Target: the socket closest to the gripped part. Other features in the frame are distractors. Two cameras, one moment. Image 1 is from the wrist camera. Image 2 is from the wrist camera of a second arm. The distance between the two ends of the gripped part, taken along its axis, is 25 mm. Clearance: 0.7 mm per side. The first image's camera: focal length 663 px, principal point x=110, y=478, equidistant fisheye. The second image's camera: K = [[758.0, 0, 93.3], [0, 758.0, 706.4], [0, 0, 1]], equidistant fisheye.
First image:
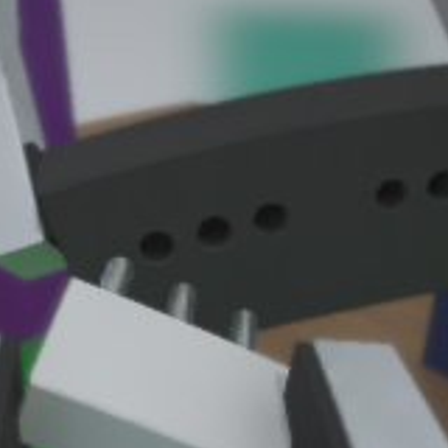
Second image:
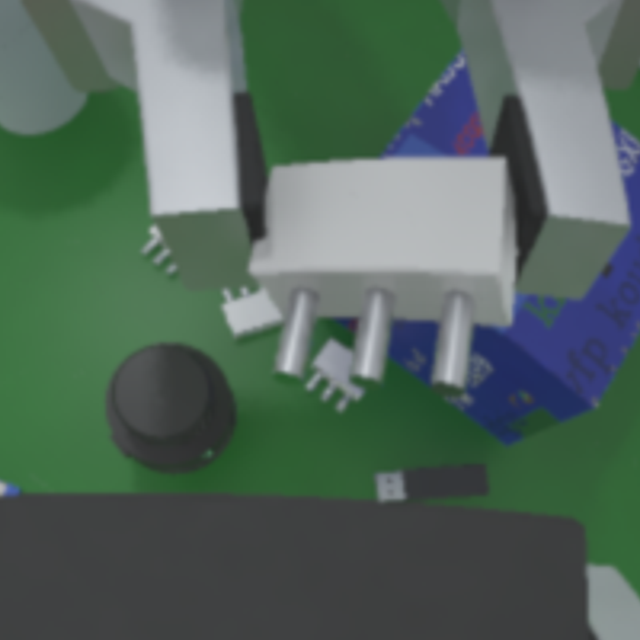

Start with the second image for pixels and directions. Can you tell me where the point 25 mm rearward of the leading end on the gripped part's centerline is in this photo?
x=395, y=186
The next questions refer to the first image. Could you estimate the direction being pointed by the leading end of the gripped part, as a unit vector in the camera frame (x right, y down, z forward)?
[0.21, -0.79, 0.57]
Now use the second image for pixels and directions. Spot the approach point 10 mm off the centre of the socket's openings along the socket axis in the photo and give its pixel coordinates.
x=306, y=418
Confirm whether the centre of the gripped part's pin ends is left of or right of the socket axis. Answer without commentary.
Right
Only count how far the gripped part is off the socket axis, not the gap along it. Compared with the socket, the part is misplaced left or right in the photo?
Right
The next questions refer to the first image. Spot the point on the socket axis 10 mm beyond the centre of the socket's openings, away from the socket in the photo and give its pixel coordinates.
x=227, y=270
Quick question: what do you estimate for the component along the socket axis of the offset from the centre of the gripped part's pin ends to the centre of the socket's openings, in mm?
14 mm
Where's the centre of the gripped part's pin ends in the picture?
x=183, y=293
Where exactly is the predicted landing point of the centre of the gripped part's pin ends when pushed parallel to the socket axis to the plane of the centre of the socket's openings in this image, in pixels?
x=171, y=240
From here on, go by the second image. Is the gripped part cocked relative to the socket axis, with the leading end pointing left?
Yes
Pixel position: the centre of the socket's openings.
x=311, y=524
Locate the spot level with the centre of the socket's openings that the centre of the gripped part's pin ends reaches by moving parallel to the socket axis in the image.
x=373, y=525
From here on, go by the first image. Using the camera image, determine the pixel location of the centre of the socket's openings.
x=214, y=234
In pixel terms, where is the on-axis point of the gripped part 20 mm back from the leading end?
x=155, y=418
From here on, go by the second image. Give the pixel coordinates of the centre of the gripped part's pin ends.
x=365, y=382
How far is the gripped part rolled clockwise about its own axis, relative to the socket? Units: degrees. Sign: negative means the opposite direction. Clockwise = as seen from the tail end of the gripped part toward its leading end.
+36
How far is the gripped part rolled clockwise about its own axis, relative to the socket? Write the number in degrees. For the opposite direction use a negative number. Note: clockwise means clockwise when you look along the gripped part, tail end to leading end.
+36
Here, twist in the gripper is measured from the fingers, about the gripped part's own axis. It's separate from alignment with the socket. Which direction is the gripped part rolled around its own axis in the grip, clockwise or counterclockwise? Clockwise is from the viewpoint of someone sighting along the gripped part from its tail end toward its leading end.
Clockwise
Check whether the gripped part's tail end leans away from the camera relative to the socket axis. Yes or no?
Yes
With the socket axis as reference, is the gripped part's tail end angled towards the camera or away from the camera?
Away
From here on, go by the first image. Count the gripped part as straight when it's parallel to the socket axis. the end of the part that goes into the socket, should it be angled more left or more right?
left
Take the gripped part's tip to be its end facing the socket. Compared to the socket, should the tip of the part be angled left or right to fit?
Left.
